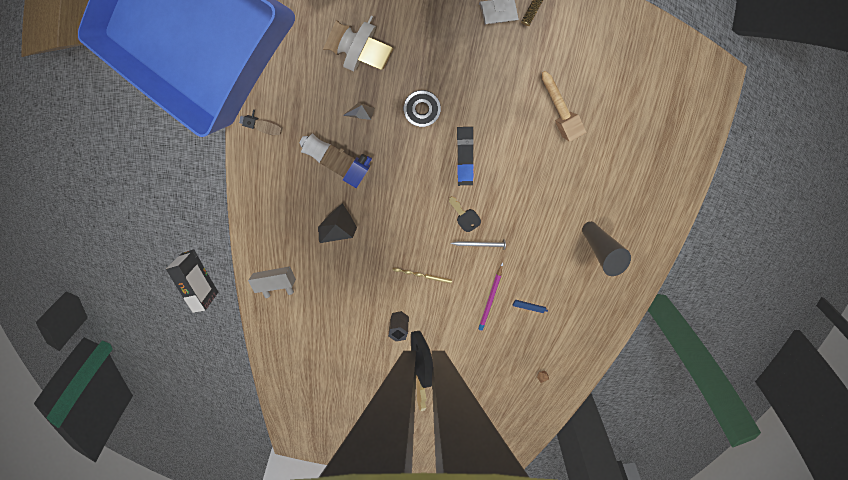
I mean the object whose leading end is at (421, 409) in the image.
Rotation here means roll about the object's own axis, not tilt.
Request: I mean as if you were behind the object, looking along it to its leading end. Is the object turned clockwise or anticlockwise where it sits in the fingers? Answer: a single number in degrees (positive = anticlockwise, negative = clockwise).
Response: 17.3

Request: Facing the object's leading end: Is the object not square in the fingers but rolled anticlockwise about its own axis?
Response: no

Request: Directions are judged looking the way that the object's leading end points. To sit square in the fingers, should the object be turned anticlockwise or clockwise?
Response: clockwise

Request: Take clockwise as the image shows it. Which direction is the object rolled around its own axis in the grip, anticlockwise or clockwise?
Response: anticlockwise
